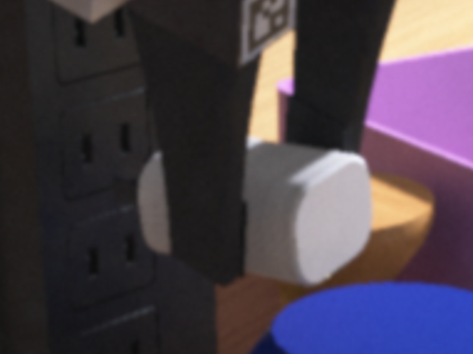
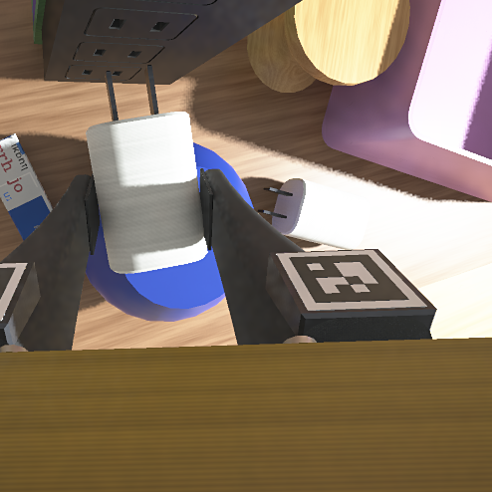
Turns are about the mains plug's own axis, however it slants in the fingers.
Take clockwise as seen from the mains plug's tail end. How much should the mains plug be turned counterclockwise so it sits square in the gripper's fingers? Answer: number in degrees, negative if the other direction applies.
+9
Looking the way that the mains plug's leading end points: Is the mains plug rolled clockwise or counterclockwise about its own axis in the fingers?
clockwise
